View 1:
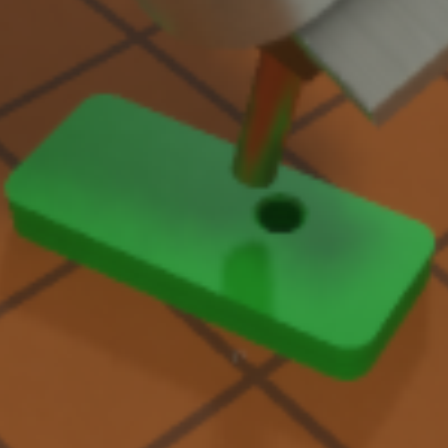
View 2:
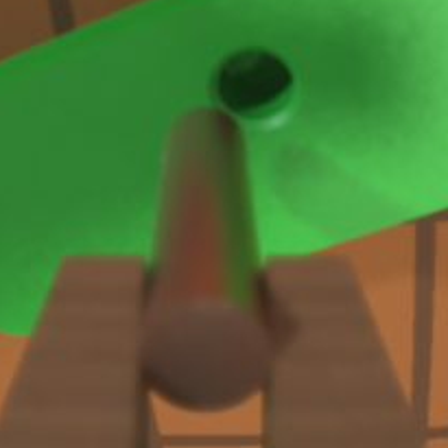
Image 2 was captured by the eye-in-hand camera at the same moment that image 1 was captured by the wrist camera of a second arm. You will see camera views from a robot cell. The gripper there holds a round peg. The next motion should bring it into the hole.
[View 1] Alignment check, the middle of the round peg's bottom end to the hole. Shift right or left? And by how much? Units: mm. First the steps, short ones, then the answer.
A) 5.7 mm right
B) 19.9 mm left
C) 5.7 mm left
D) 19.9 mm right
Tip at (253, 172), hole at (280, 213)
Gap along the axis ≈ 9.5 mm
Pushed straight in, it lands at (254, 204)
Its miss has a component of 25.9 px left
Scale that way ≈ 4.54 px/mm
Offset = 25.9 / 4.54 = 5.7 mm
So: A
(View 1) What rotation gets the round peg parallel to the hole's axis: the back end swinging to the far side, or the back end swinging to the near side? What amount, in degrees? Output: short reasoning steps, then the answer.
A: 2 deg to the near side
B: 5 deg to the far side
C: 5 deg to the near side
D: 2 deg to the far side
Tip at (253, 172)
20 mm back along its center line: (273, 97)
If it were straight, that would be at (252, 98)
The difference has a component of 2.6 px to the far side
At about 3.38 px/mm, that's 2.6 / 3.38 = 0.8 mm
Its back end leans asin(0.8 / 20) = 2° that way, so its tip points to the near side
So: A
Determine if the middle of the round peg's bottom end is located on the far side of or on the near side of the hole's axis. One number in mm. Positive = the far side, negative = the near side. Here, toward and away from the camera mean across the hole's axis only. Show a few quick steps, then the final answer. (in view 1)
View 1: tip at (253, 172), hole at (280, 213)
View 2: tip at (205, 145), hole at (255, 89)
Let g be the gap along the axis, d the offset away from view 1's camera, and s the offset to the right in view 1
s ≈ -5.7 mm
In view 1 it looks 8.5 mm out along the axis: 0.7 g + 0.71 d + 0.01 s = 8.5
In view 2 it looks 7.3 mm out along the axis: 0.45 g - 0.46 d - 0.76 s = 7.3
Solving: g = 9.4 mm, d = 2.8 mm
So: 2.8
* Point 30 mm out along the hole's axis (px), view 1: (280, 105)
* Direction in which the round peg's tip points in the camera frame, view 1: [-0.27, 0.55, 0.79]
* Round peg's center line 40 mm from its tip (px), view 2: (205, 303)
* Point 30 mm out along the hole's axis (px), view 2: (240, 223)
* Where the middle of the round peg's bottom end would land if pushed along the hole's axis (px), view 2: (212, 109)
